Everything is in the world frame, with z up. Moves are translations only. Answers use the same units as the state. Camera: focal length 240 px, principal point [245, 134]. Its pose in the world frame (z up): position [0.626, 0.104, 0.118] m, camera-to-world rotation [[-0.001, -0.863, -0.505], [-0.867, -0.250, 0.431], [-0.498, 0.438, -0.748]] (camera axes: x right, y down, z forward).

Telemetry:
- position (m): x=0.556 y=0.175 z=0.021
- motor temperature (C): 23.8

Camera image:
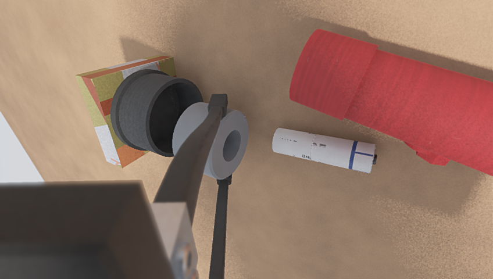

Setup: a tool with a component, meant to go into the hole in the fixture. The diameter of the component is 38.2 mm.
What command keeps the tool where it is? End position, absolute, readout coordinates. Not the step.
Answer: x=0.556 y=0.175 z=0.021
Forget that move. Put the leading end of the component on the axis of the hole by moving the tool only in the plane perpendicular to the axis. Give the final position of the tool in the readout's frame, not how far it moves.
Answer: x=0.563 y=0.175 z=0.020
